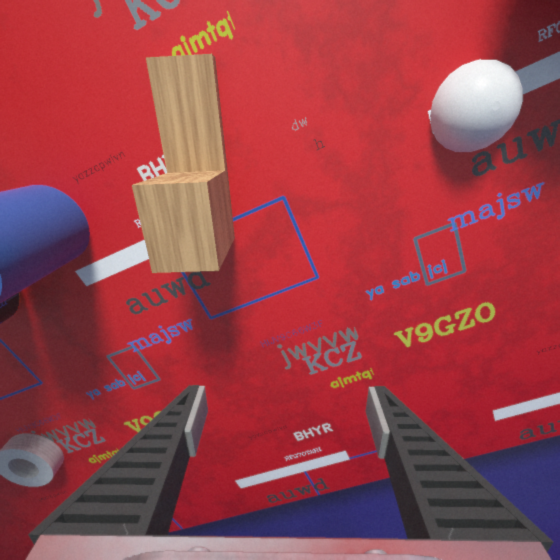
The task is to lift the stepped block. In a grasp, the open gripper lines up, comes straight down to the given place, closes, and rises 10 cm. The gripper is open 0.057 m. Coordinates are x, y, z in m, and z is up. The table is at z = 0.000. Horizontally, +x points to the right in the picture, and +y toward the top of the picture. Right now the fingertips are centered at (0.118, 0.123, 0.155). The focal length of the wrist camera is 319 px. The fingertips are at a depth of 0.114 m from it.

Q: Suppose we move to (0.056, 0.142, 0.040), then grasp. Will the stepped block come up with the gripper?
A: Yes

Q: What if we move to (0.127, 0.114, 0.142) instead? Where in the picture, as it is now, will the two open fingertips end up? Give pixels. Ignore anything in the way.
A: (238, 389) and (378, 389)

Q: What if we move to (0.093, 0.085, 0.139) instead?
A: (168, 432) and (293, 433)
